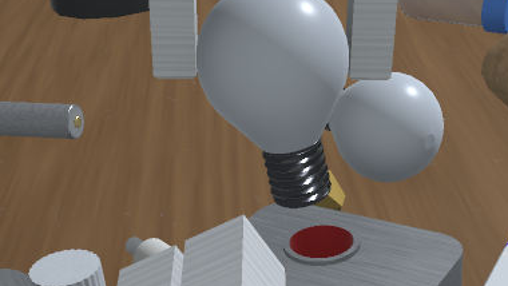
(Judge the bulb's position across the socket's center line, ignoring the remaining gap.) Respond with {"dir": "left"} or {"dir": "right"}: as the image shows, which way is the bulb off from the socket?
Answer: {"dir": "left"}
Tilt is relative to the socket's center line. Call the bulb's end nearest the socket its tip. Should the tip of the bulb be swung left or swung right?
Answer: It should be swung left.
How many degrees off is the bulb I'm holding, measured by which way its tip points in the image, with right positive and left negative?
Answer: 7°
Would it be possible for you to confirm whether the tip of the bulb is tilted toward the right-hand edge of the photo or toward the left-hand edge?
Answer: It is tilted toward the right-hand edge.
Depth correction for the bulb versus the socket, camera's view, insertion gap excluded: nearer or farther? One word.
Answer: nearer
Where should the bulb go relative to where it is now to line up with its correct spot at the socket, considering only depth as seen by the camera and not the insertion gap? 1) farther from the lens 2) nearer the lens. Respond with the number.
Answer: 2
